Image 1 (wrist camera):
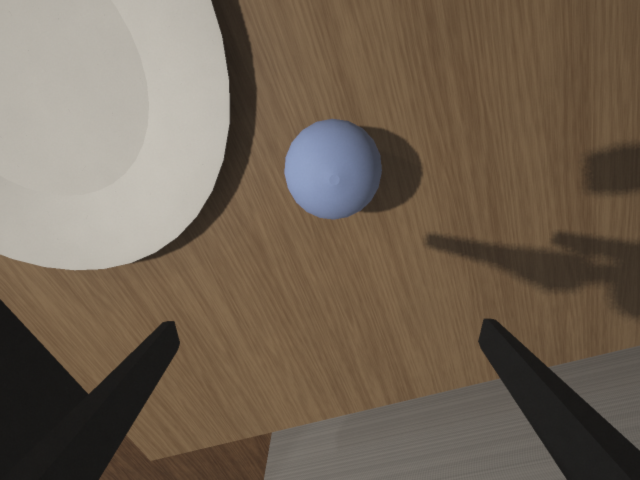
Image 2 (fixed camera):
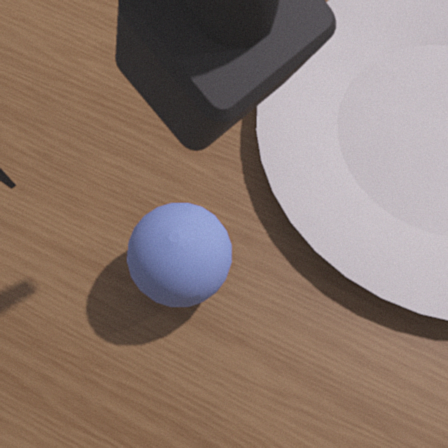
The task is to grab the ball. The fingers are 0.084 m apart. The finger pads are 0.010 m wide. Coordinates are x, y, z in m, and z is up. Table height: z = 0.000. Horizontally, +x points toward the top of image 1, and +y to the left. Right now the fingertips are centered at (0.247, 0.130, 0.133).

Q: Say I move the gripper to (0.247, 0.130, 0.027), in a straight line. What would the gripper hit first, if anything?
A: Nothing

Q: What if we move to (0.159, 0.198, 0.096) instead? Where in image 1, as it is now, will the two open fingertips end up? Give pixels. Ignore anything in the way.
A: (114, 417) and (274, 417)

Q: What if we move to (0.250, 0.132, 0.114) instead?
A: (195, 286) and (446, 283)

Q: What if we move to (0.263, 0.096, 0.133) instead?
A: (293, 284) and (627, 280)

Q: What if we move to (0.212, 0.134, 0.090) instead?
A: (226, 329) and (407, 328)
